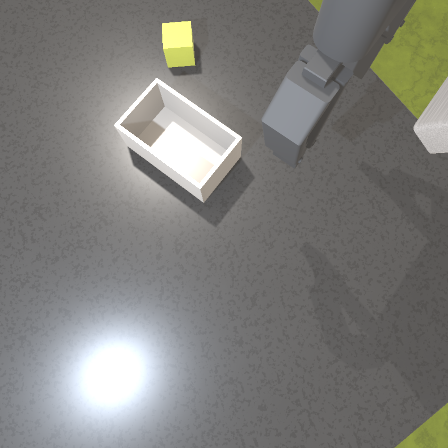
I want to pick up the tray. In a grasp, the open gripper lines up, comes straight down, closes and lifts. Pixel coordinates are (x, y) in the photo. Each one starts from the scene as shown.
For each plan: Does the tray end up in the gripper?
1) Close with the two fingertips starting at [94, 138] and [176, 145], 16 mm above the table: Yes
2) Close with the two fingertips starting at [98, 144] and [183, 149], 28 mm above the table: Yes
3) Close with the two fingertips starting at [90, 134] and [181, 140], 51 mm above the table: No
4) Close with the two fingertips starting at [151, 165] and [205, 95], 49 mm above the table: No
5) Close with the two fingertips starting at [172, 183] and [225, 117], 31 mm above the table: Yes
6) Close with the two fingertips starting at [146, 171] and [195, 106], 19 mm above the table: Yes
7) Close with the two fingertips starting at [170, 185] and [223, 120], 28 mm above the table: Yes
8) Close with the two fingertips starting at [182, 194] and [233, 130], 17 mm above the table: Yes
